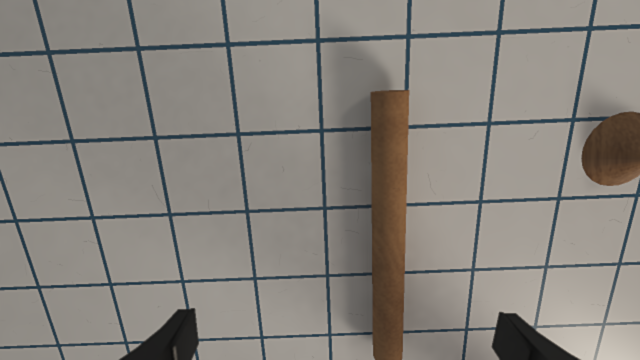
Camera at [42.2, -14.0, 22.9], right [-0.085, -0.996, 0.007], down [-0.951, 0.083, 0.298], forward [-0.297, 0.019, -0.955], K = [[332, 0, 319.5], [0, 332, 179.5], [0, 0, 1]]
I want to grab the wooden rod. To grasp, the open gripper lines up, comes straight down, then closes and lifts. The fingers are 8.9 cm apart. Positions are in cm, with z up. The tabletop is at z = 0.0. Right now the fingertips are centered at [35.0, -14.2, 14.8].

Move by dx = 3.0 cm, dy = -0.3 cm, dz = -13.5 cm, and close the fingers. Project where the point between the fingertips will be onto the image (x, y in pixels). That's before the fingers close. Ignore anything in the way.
[332, 142]

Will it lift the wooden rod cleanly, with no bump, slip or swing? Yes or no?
No
